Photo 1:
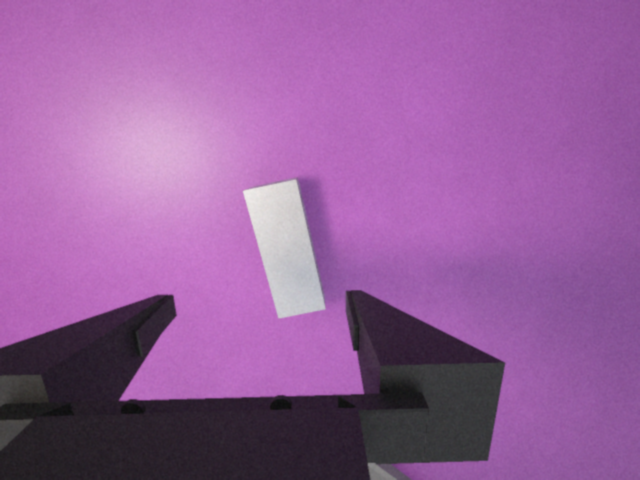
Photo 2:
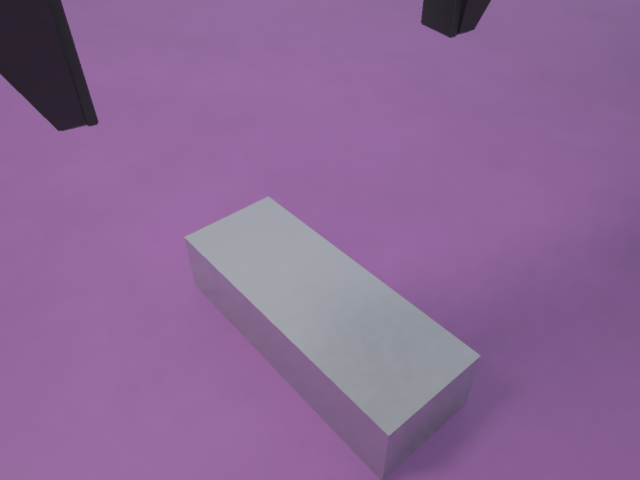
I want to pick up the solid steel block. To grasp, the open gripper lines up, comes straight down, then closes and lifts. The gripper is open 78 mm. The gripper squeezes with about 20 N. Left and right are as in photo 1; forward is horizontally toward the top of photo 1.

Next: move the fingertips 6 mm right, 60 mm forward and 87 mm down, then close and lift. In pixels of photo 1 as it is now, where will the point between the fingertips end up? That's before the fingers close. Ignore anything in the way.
(286, 161)

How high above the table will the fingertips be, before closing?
6 mm

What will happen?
The fingers miss it, and close on air.
